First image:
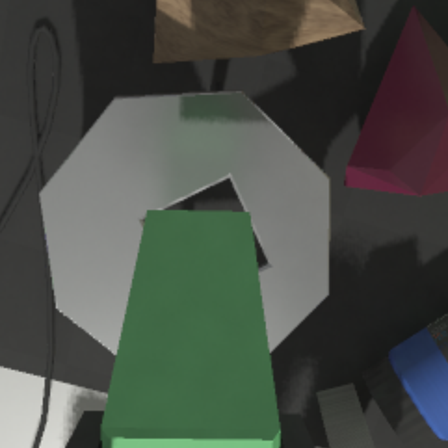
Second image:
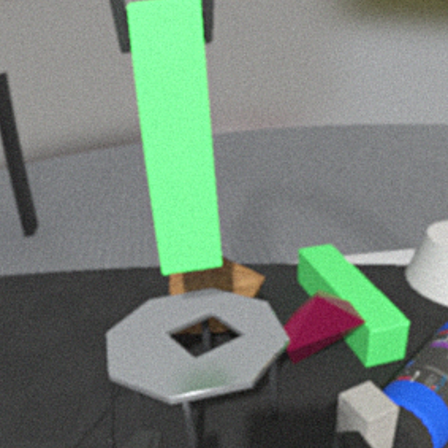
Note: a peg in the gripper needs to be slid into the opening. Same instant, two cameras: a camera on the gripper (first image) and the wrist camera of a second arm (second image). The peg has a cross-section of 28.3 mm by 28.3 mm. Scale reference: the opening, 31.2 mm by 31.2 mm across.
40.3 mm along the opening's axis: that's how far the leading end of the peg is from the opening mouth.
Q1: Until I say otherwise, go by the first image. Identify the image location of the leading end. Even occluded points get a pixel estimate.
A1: (198, 259)

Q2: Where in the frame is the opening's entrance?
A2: (206, 242)

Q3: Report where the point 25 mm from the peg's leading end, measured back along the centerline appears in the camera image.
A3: (197, 290)

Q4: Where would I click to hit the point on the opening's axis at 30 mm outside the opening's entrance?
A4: (206, 271)

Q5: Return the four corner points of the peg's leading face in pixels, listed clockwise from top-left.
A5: (151, 212), (245, 214), (242, 303), (153, 301)

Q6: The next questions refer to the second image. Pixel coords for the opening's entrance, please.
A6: (204, 332)

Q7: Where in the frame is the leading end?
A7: (189, 258)

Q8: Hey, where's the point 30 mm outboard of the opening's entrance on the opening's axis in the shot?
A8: (198, 282)

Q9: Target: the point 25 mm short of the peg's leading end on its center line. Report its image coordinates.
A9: (184, 212)

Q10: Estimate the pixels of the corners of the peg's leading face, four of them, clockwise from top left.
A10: (162, 251), (212, 244), (219, 266), (165, 274)

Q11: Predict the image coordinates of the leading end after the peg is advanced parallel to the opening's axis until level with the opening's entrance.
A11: (198, 325)

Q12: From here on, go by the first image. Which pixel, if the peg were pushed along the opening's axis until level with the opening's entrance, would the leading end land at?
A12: (199, 221)

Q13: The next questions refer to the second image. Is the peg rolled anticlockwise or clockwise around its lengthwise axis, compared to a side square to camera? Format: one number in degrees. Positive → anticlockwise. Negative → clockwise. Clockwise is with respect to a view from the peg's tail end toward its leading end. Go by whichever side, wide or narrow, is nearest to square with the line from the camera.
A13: 2

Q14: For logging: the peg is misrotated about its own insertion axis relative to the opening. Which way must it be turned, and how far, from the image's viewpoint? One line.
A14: counterclockwise 27 degrees

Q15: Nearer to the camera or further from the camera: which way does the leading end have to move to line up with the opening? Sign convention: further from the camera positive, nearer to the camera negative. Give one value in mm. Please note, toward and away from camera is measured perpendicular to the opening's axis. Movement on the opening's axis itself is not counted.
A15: -6.8

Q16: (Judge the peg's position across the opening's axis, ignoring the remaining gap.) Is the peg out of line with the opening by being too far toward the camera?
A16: No

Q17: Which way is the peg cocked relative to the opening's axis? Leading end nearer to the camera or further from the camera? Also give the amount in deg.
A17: 1° further

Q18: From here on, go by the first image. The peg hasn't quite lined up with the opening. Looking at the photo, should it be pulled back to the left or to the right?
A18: It should be pulled back to the right.

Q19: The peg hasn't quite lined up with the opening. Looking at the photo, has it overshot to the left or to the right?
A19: It has overshot to the left.
